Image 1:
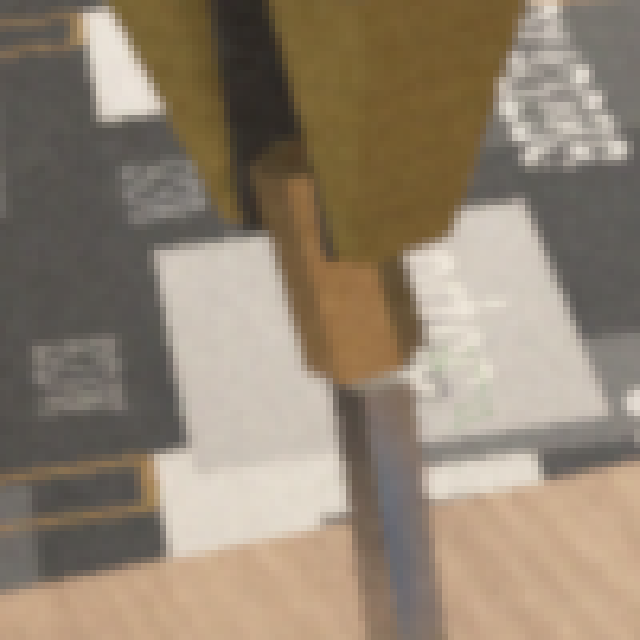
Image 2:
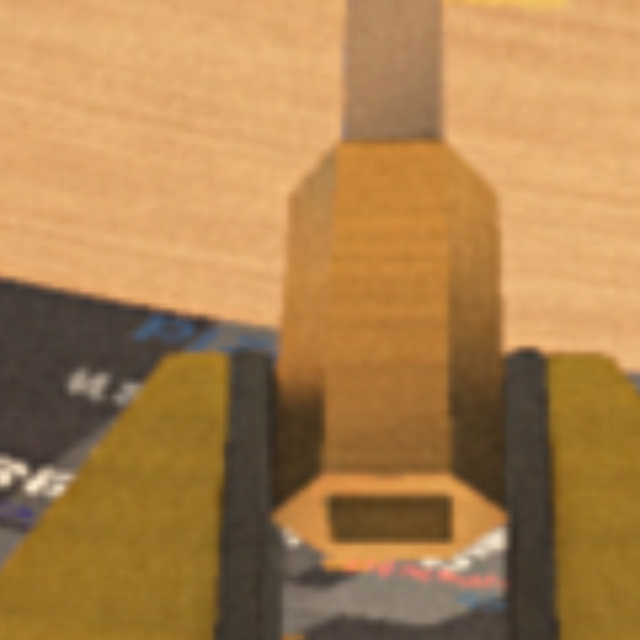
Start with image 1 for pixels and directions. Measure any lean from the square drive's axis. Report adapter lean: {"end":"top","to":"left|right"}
{"end":"top","to":"left"}

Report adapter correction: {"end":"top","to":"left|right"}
{"end":"top","to":"right"}

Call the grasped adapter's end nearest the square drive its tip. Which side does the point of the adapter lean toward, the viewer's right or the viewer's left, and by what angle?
The viewer's right, 7°

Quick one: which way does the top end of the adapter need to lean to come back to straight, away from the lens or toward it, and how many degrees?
Away from the lens, 4°

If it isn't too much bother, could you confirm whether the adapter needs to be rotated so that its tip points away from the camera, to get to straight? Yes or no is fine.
No

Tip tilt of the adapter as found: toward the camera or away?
As found, the tip is tilted 4° away from the camera.
